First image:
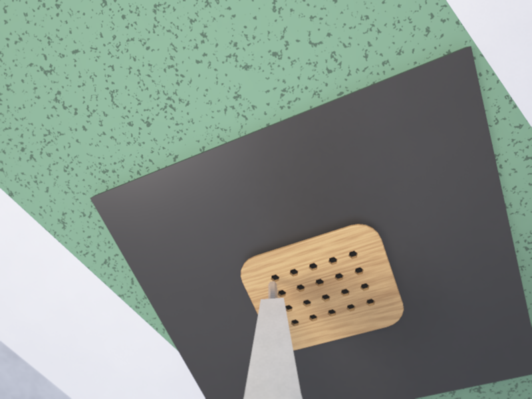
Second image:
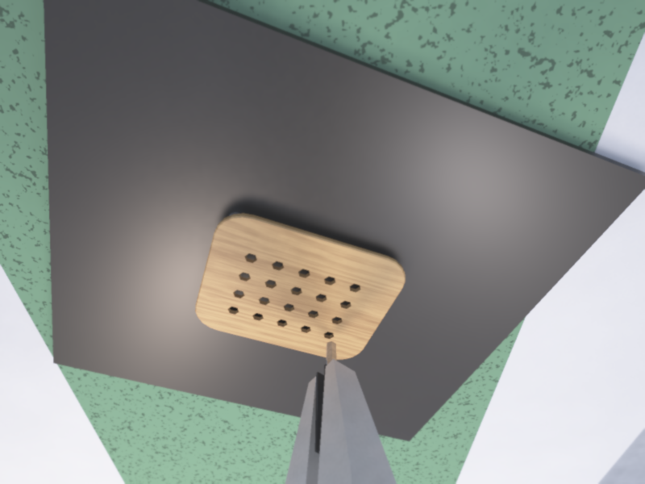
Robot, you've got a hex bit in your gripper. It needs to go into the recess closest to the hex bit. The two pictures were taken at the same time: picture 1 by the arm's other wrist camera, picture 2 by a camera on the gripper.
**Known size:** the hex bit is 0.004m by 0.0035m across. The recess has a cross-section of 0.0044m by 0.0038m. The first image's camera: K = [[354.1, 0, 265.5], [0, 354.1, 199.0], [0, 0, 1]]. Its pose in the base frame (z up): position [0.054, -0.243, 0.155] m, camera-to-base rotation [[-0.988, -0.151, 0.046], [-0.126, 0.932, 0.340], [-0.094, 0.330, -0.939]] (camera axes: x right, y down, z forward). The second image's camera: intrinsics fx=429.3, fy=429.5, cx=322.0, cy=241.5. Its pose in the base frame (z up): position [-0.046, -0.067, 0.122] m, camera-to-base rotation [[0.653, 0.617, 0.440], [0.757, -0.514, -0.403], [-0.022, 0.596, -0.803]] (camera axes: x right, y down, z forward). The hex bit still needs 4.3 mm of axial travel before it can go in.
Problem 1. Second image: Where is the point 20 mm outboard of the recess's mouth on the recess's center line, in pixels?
x=328, y=379
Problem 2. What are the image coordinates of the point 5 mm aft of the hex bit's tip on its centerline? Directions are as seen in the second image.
x=331, y=353
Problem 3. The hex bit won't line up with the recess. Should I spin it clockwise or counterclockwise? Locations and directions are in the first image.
Spin it 17.5° counterclockwise.
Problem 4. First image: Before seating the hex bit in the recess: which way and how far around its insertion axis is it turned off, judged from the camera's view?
clockwise 17.5°
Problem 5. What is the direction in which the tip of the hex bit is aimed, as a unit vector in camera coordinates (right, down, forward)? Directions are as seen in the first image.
[0.00, -0.46, 0.89]
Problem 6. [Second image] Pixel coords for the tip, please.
x=331, y=344
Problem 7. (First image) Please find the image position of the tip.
x=272, y=284
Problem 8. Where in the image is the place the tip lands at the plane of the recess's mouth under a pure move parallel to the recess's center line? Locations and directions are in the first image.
x=273, y=278
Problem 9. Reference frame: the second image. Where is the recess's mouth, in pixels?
x=328, y=335
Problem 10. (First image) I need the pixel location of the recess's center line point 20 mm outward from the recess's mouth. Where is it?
x=271, y=303
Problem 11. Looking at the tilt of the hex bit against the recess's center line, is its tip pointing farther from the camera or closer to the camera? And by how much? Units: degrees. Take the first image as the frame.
Closer, 7.2°
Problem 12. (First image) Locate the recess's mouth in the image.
x=275, y=278
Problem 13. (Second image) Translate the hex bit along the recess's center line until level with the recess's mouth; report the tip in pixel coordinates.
x=331, y=335
